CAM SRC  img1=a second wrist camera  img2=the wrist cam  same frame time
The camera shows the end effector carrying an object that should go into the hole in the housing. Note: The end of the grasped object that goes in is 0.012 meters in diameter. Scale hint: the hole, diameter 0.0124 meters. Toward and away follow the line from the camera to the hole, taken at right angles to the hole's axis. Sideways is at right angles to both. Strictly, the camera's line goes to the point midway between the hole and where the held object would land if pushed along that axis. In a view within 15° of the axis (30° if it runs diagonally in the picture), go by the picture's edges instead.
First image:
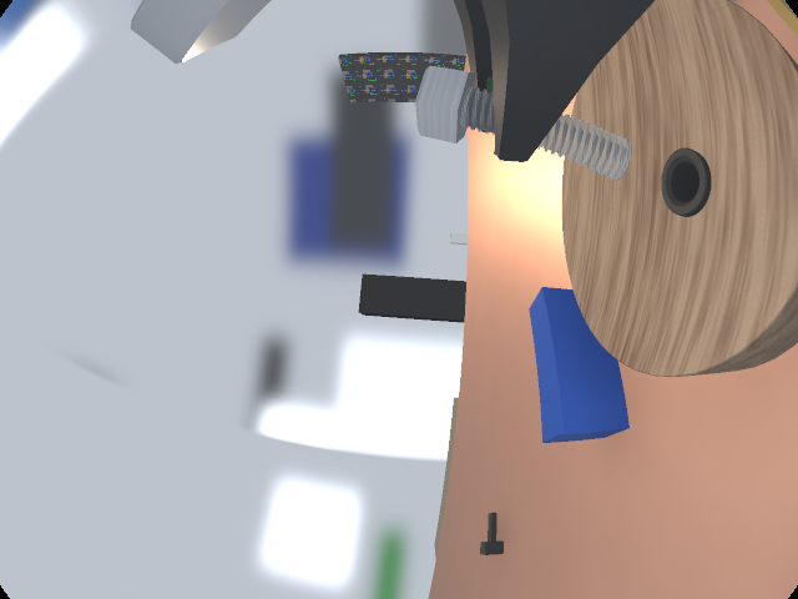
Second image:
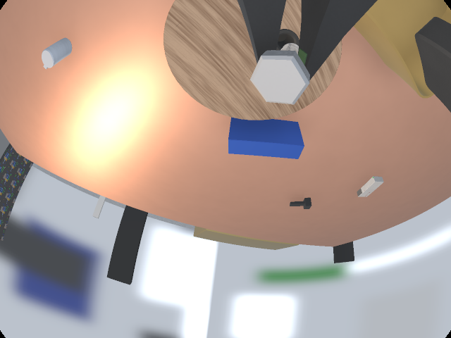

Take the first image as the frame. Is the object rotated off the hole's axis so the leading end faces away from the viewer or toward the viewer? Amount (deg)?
15.8° toward
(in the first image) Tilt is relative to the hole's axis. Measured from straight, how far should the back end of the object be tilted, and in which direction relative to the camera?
15.8°, toward the camera
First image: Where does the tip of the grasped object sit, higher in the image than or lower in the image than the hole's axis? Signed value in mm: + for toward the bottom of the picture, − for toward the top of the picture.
0.5
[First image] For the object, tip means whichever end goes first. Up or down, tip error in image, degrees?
Down 7.7°
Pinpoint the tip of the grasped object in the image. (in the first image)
[622, 160]
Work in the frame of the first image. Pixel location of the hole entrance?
[681, 180]
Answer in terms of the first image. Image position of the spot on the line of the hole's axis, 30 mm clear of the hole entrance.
[602, 152]
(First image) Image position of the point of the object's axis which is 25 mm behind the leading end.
[532, 124]
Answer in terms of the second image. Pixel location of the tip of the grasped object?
[292, 51]
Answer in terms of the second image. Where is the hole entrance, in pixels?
[286, 42]
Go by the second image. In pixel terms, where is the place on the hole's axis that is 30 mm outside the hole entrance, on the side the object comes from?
[295, 54]
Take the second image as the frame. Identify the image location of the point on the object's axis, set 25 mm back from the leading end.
[287, 61]
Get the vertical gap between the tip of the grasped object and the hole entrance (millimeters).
22.9
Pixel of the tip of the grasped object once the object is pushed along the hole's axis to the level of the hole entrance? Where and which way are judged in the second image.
[285, 43]
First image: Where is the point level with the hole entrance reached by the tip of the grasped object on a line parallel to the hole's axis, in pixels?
[679, 181]
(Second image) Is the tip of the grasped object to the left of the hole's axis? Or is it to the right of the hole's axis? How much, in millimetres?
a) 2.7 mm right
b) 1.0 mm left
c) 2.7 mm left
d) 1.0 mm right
b
